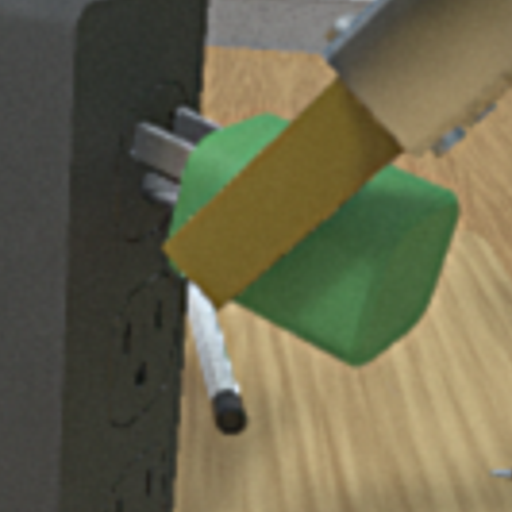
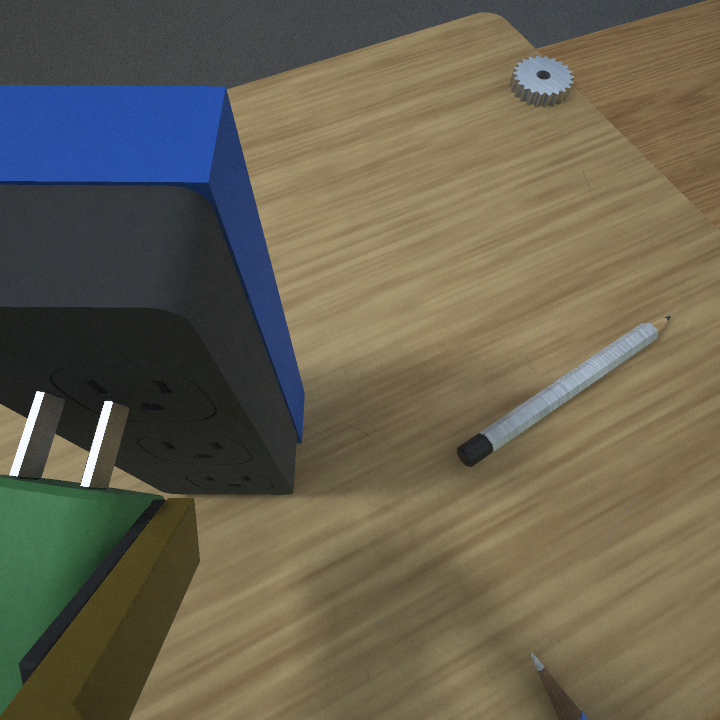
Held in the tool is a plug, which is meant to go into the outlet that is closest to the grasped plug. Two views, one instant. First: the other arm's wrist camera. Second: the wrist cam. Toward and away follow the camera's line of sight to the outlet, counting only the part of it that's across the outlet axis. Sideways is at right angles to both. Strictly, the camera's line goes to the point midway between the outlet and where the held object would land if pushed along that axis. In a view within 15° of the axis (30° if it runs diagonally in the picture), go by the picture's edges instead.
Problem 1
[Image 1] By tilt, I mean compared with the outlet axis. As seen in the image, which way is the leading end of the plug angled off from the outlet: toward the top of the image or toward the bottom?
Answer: top

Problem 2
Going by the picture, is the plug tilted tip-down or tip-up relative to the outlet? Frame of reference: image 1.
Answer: tip-up

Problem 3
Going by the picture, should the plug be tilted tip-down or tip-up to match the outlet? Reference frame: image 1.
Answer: tip-down

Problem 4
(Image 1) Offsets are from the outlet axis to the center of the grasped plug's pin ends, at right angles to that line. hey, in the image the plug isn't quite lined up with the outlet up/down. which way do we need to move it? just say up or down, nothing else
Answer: down

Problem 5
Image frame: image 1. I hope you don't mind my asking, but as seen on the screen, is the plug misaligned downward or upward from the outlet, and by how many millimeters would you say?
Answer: Upward, 0.9 mm

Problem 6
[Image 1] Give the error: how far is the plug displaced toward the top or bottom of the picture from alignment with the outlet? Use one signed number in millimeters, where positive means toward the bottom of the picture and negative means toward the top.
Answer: -0.9 mm

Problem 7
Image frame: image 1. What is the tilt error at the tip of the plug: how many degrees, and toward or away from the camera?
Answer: 4° away from the camera

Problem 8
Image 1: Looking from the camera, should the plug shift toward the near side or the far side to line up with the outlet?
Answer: Far side

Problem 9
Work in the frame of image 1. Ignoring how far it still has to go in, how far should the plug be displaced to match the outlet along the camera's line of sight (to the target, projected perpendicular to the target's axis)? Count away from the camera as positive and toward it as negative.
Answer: +6.7 mm
